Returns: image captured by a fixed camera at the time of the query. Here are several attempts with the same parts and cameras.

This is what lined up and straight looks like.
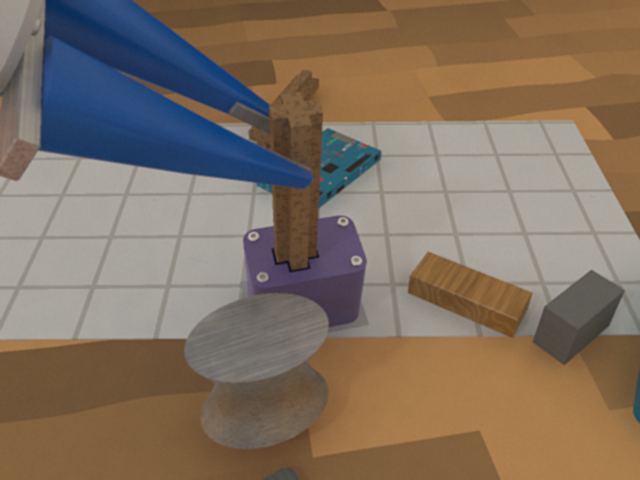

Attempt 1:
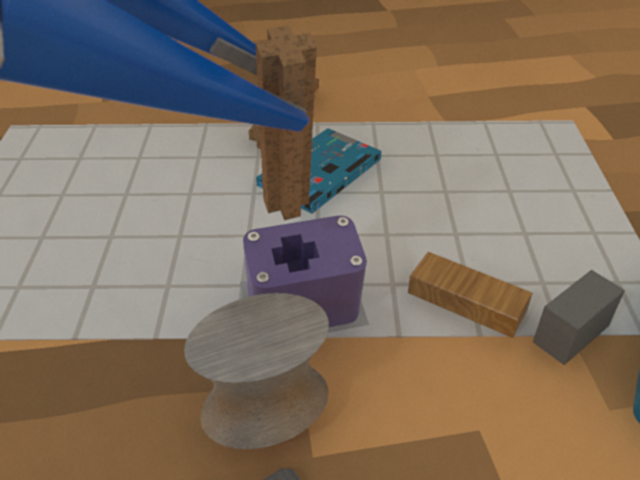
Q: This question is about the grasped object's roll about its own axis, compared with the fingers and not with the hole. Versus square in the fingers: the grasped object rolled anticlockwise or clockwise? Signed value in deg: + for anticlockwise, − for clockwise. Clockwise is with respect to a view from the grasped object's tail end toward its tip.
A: 0
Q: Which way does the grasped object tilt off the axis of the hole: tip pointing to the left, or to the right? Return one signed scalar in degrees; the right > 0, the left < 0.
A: 0
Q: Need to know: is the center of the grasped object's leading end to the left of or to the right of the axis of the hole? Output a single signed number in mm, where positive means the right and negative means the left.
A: -4
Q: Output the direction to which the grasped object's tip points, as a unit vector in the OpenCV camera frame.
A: [-0.04, 0.54, 0.84]
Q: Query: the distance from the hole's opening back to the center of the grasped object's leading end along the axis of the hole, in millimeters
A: 30

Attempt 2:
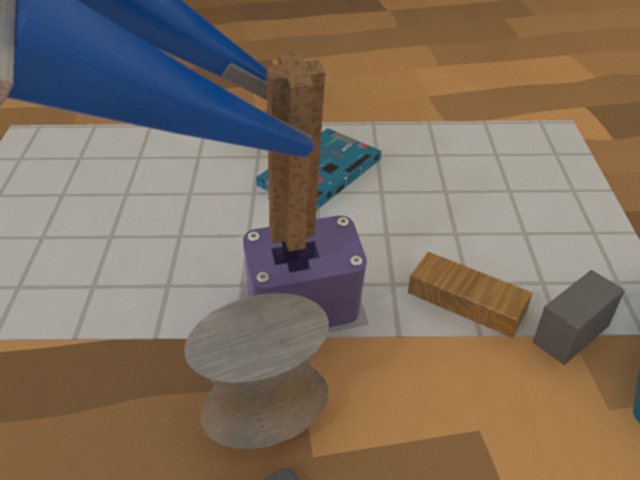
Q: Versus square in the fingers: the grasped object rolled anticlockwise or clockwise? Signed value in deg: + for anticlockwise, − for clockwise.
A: 0
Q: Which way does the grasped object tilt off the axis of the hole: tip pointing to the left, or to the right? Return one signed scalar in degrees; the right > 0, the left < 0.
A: -1
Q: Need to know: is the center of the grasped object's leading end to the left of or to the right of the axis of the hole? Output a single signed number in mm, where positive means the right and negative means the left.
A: -2
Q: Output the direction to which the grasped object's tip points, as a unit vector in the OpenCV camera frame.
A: [-0.05, 0.63, 0.78]
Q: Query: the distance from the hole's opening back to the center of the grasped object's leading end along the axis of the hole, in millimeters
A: 21

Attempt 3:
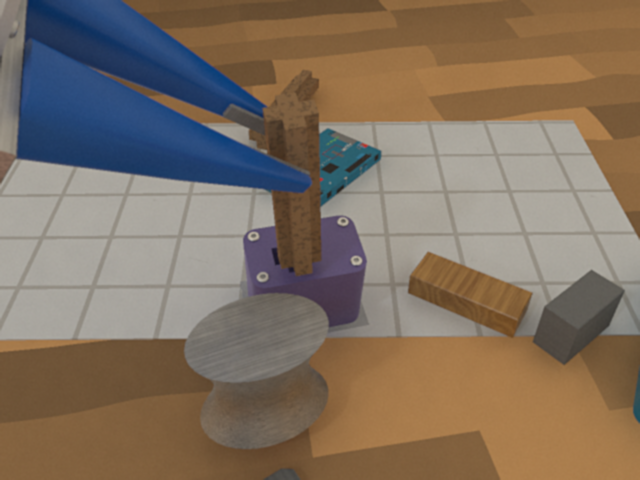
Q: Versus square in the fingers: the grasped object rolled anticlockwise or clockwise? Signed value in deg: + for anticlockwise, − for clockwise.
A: 0
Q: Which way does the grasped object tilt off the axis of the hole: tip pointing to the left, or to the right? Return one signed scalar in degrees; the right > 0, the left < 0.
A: 3
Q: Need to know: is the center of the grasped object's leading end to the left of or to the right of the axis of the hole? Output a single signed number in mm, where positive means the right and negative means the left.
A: 2
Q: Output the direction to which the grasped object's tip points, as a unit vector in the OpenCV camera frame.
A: [0.01, 0.62, 0.78]
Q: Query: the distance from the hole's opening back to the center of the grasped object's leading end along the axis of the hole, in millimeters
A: 6

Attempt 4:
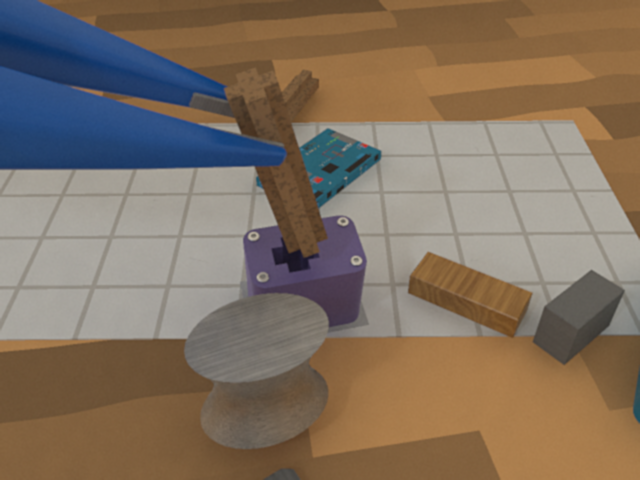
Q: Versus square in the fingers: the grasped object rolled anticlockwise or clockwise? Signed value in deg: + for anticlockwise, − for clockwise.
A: 0
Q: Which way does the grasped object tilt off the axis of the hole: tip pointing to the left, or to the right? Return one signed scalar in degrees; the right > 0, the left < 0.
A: 14
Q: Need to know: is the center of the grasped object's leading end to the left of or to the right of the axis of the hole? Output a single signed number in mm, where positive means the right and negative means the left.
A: 5
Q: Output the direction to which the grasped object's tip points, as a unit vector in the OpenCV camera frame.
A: [0.21, 0.63, 0.75]
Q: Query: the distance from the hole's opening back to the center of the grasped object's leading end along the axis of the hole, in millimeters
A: 14

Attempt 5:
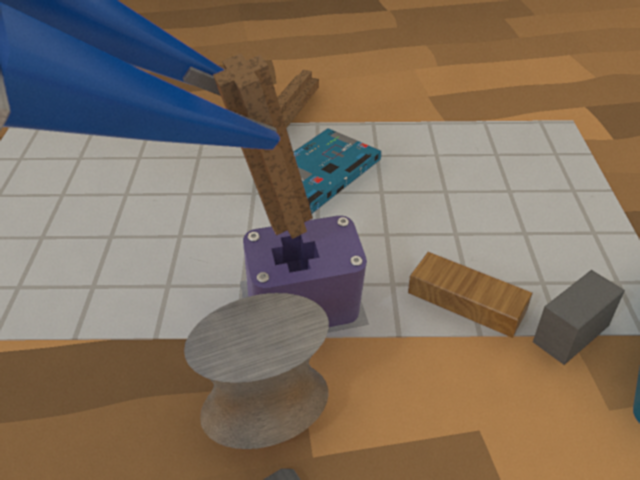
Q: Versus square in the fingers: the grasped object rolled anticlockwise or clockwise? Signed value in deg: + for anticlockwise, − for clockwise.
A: 1
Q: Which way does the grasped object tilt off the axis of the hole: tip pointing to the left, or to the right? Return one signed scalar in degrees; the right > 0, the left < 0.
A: 12
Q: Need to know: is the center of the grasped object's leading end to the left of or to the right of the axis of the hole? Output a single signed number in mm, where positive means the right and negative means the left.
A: -2
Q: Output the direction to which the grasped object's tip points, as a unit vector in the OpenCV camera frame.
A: [0.18, 0.60, 0.78]
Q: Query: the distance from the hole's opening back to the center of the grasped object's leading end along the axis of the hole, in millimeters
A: 14

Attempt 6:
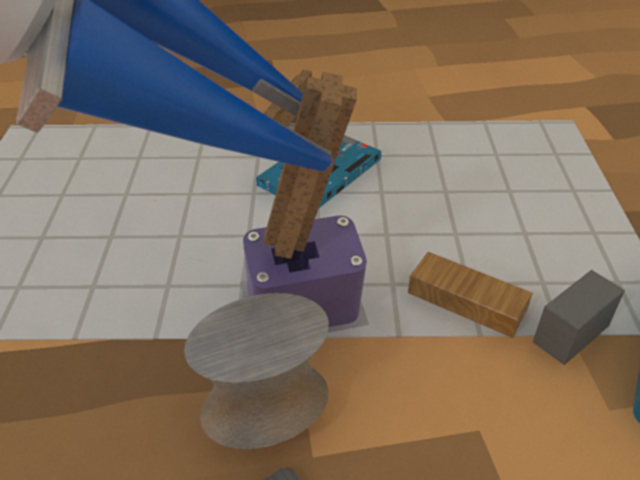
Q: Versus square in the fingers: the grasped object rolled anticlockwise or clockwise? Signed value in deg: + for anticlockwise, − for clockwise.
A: -12
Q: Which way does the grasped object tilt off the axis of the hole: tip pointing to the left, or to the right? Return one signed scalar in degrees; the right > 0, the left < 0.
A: -12
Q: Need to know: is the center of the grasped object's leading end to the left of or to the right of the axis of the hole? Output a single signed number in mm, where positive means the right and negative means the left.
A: -5
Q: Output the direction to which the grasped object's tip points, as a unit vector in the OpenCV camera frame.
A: [-0.24, 0.65, 0.72]
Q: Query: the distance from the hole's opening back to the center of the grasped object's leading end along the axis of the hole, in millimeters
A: 7

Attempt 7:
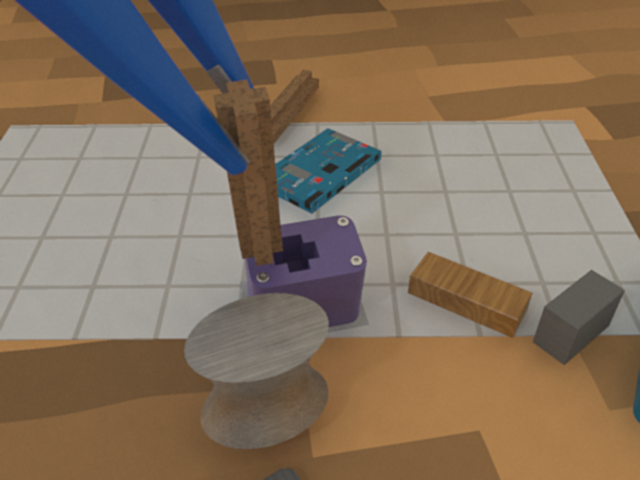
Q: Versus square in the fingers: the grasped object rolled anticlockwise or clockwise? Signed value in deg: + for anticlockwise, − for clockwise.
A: 30
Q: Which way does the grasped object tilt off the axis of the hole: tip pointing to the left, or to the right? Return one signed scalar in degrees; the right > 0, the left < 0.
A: 2
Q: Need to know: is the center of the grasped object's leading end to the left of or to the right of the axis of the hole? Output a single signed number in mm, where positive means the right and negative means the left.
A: -16
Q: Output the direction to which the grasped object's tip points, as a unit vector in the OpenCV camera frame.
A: [0.01, 0.62, 0.78]
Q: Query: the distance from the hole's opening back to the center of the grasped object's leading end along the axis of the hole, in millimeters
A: 8
